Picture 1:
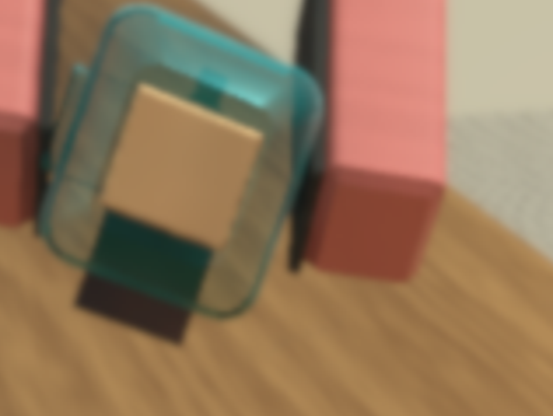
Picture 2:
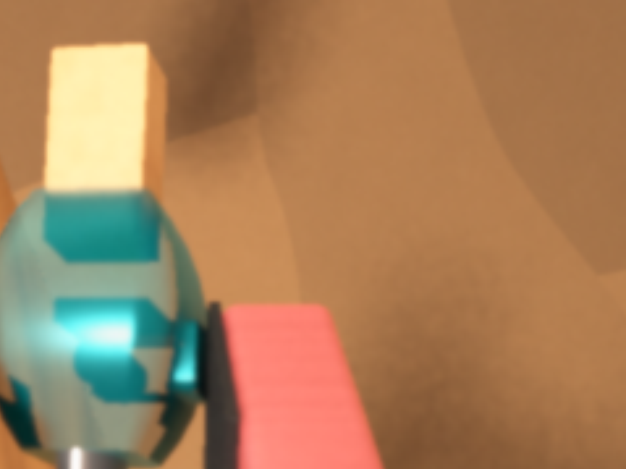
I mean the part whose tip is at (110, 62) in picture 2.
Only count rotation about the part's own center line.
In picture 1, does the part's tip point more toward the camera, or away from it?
toward
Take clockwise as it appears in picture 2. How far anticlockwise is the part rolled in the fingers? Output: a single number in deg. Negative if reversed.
14
